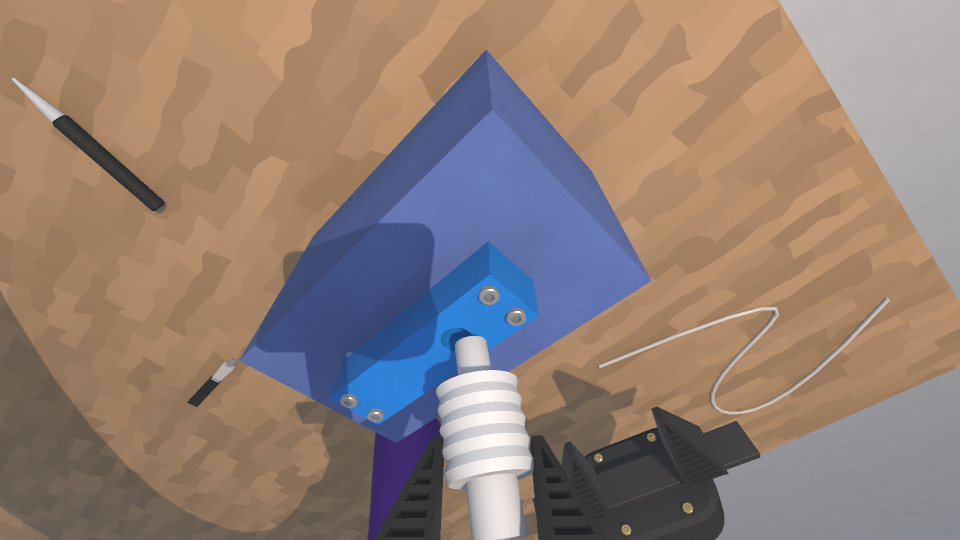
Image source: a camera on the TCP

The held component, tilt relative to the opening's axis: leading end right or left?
left

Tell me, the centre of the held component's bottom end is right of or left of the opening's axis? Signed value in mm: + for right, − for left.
4.6

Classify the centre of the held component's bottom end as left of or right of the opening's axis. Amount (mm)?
right, 4.6 mm

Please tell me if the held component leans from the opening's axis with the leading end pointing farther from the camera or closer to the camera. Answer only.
closer

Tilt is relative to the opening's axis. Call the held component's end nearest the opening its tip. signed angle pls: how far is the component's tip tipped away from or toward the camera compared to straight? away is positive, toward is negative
-19°
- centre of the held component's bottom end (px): [470, 343]
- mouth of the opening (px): [457, 339]
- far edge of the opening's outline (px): [456, 351]
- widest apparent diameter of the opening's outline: 33 px
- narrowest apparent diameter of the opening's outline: 24 px
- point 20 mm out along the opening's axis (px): [454, 385]
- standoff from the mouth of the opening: 2.5 mm
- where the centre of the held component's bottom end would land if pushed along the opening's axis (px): [470, 337]
